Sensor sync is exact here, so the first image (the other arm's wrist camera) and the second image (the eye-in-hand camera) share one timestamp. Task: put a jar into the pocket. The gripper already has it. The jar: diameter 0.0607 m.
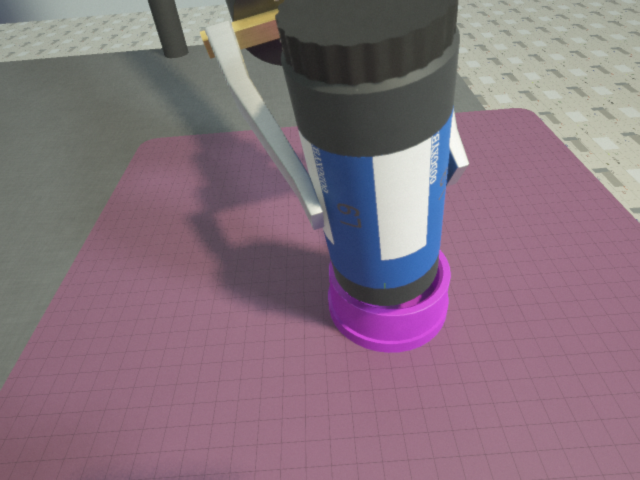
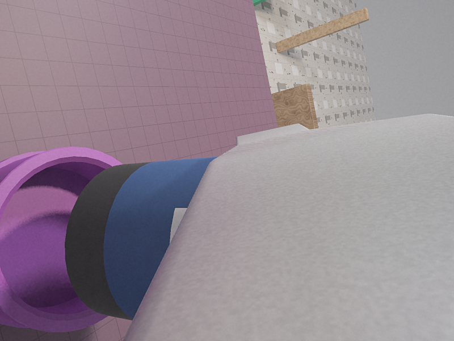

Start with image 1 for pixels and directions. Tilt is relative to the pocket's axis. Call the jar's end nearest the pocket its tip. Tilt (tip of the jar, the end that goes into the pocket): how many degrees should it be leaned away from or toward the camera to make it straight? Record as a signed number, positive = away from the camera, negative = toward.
-10°

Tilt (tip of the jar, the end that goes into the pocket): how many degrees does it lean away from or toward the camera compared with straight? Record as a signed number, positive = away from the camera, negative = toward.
10°
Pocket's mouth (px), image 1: (388, 267)
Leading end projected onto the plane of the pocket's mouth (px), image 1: (383, 278)
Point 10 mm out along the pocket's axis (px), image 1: (389, 255)
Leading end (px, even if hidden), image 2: (125, 236)
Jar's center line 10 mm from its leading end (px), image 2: (144, 237)

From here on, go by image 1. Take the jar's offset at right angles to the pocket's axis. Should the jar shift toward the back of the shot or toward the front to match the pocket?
Toward the back

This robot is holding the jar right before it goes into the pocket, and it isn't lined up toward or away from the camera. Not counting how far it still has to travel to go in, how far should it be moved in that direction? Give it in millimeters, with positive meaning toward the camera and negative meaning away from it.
-9.8 mm

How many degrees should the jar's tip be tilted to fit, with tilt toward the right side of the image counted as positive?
-4°
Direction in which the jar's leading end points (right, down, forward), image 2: [-0.89, 0.05, 0.45]
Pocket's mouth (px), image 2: (84, 234)

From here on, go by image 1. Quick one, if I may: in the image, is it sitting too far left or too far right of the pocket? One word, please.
left
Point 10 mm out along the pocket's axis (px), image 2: (97, 234)
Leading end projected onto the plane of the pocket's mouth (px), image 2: (105, 236)
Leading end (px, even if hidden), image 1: (384, 262)
